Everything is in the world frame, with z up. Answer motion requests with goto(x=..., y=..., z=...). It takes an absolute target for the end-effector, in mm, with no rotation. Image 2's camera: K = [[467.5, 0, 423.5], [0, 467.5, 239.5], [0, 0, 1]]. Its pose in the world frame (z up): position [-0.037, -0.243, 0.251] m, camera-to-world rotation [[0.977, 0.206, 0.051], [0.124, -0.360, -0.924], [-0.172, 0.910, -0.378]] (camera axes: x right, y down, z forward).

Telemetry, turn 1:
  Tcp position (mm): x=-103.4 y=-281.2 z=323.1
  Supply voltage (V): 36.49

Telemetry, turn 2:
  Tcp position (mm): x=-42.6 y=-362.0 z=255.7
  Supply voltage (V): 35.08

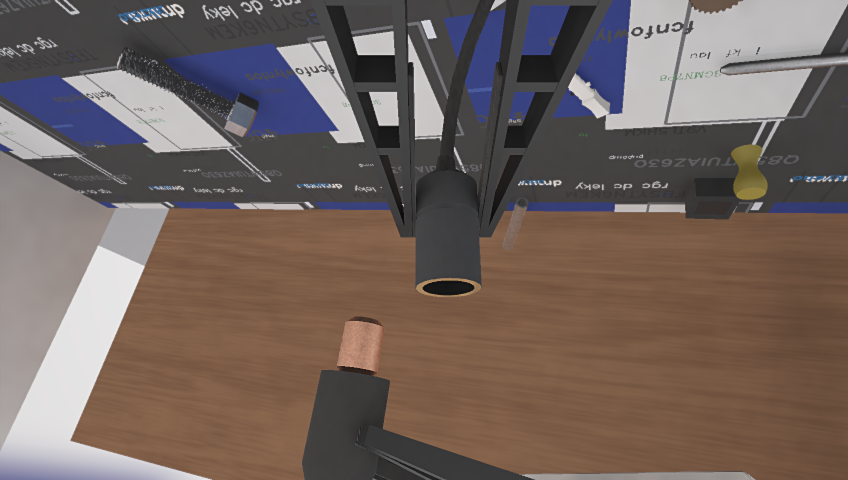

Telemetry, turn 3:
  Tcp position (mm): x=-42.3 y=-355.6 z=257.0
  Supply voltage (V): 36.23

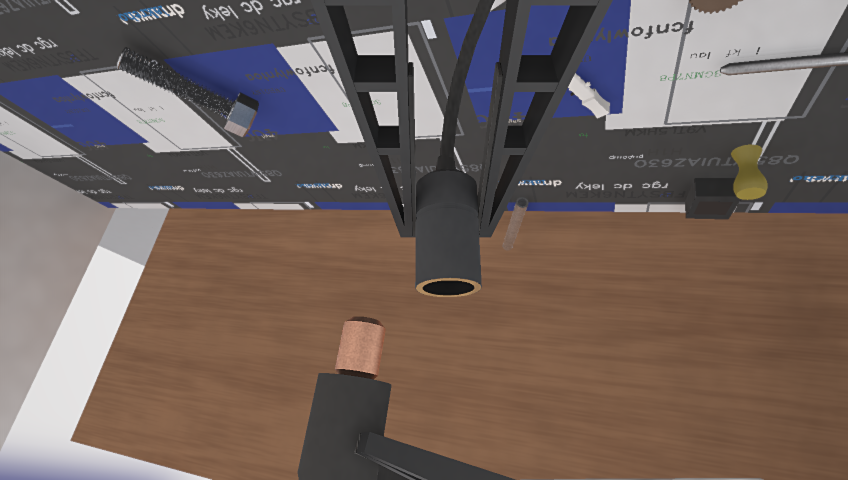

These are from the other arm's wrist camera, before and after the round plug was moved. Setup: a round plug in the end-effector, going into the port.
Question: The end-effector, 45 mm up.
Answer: goto(x=-42.3, y=-355.6, z=302.0)
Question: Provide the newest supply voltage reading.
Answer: 36.23 V
